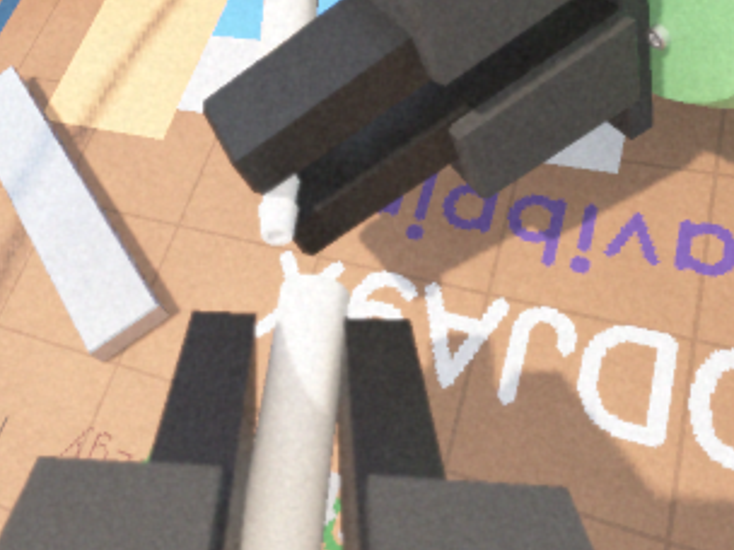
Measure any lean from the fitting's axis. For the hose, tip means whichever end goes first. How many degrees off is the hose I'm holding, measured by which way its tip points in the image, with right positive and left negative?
6°
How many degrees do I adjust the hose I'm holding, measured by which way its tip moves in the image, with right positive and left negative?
-6°
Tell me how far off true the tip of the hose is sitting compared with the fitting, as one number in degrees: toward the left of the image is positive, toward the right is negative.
-6°
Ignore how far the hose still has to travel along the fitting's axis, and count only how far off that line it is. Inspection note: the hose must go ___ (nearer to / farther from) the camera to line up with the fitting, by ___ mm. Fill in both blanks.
Nearer to, 1.4 mm
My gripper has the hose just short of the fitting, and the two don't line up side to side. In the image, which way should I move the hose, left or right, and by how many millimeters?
Left, 7.4 mm
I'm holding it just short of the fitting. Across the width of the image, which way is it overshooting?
To the right.
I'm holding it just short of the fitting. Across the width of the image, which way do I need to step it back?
To the left.
